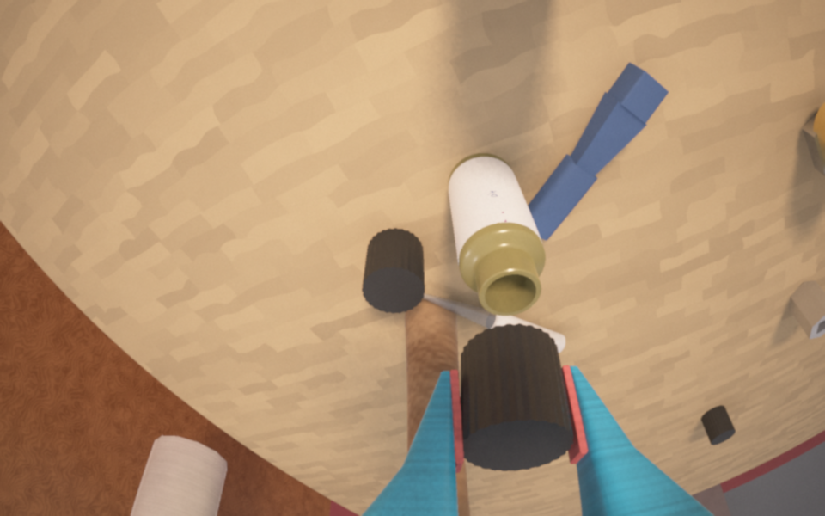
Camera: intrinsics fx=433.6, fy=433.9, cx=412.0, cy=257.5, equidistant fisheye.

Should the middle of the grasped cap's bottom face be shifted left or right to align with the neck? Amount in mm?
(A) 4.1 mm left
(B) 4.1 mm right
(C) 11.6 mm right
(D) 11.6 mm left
B
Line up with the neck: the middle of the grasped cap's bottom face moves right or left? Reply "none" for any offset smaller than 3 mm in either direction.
Right
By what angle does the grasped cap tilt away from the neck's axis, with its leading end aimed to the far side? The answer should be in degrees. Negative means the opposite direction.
1
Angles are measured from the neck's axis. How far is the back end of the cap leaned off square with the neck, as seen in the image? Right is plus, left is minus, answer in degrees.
-4°
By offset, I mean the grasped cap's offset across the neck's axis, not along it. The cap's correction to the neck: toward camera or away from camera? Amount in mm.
Toward camera, 2.8 mm.
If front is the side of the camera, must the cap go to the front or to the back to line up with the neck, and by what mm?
To the front, 2.8 mm.
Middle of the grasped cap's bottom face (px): (509, 357)
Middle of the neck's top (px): (510, 294)
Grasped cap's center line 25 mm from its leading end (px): (516, 440)
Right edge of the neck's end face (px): (541, 286)
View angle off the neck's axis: 45°
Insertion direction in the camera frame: [0.00, -0.62, 0.79]
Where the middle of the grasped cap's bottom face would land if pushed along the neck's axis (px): (498, 304)
